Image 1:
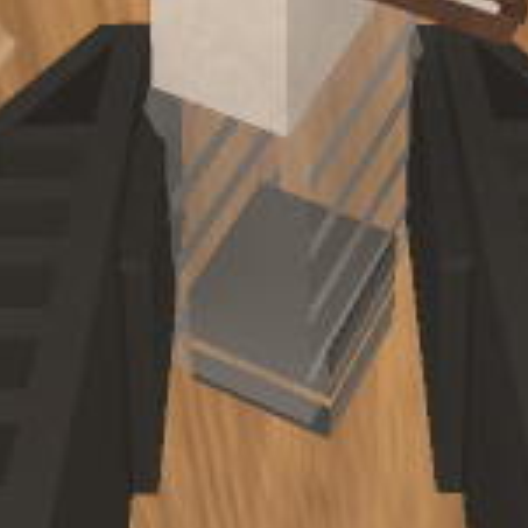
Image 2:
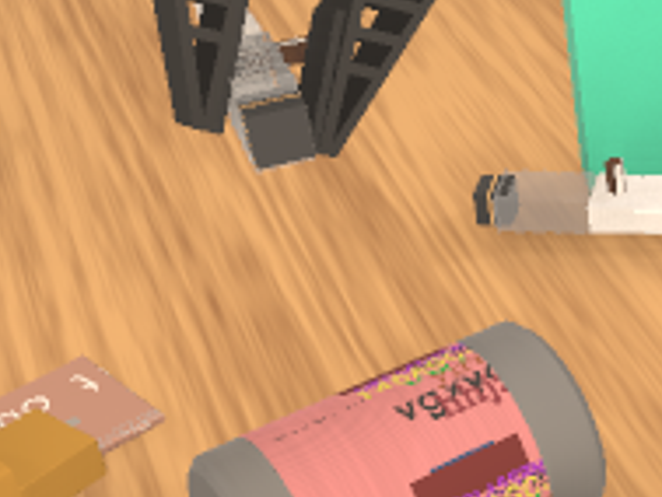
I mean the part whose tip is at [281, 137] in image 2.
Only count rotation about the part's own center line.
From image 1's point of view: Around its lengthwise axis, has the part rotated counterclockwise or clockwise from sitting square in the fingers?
clockwise
